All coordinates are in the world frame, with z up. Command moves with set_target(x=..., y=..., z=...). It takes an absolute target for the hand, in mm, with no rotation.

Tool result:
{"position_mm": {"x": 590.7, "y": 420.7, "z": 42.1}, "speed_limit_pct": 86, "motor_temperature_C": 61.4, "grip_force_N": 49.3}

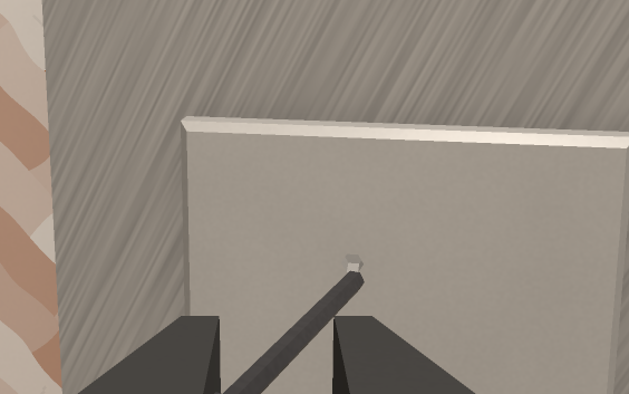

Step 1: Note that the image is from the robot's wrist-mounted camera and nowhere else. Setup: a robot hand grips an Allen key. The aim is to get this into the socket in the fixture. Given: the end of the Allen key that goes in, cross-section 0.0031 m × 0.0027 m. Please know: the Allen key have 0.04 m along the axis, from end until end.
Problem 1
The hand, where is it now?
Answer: {"x": 590.7, "y": 420.7, "z": 42.1}

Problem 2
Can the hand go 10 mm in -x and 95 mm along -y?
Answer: set_target(x=580.7, y=325.7, z=42.1)
